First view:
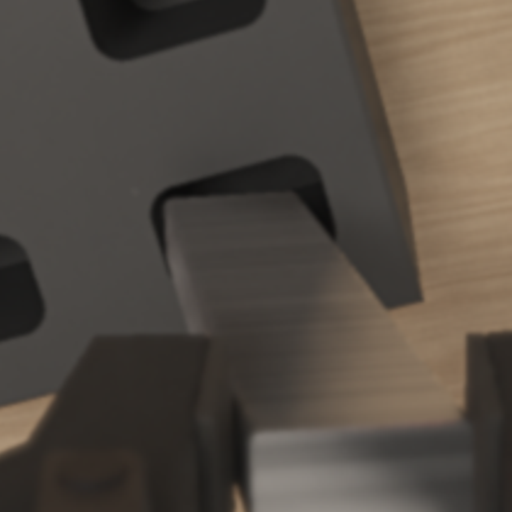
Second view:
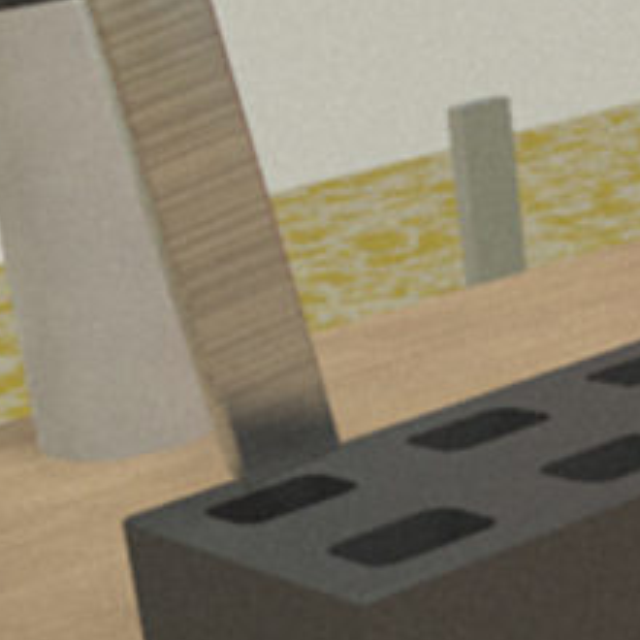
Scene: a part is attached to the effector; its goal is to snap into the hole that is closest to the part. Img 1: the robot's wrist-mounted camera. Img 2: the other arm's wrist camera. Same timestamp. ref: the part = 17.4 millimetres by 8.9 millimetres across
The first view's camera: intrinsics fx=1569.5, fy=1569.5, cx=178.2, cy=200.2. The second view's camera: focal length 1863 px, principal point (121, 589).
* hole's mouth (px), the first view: (243, 223)
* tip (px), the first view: (232, 228)
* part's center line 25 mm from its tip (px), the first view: (257, 276)
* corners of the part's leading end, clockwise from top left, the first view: (164, 199), (297, 190), (299, 257), (167, 266)
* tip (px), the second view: (284, 460)
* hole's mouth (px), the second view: (281, 498)
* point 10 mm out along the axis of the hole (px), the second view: (272, 439)
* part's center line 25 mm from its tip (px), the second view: (240, 318)
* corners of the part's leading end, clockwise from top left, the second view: (226, 473), (322, 431), (344, 447), (246, 490)
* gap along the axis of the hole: 6.6 mm
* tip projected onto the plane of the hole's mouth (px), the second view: (290, 499)
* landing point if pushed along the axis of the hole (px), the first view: (235, 212)
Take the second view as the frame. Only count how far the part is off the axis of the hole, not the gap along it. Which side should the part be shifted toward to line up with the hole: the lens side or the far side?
the far side
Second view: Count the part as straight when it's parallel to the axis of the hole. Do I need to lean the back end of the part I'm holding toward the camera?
No.
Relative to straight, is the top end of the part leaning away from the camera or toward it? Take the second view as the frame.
It leans 8 degrees toward the camera.
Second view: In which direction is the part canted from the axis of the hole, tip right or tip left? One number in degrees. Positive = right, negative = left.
8
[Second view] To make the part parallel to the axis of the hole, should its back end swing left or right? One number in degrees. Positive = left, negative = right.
-8
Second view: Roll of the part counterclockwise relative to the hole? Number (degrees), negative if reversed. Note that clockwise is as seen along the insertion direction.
-14
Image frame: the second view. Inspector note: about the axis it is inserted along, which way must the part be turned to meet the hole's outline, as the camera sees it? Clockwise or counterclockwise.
counterclockwise
